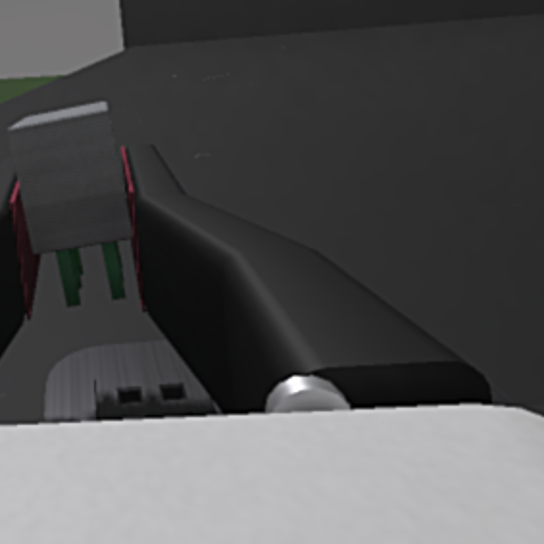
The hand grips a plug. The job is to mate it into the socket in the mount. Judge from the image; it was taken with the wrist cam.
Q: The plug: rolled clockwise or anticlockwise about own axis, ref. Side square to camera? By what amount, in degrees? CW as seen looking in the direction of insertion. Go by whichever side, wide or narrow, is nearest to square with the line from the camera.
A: 4° clockwise
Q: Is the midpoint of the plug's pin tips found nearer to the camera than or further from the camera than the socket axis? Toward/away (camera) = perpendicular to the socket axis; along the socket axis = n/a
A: Further
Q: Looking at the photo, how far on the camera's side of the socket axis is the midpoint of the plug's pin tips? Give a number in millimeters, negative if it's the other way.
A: -12.0
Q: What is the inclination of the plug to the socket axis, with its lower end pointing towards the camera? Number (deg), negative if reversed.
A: 8
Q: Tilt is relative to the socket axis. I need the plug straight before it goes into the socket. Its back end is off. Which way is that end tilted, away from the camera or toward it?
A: Away from the camera.
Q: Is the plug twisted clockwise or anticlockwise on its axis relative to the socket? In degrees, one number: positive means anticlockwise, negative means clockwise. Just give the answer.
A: -2
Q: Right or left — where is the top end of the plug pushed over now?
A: It is pushed over to the left.
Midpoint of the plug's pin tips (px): [96, 284]
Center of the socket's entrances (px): [157, 422]
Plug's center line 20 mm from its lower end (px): [75, 181]
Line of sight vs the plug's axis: 71°
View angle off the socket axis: 51°
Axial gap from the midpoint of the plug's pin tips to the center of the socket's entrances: 20.7 mm
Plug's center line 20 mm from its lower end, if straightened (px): [84, 183]
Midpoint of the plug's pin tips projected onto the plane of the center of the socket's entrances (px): [108, 382]
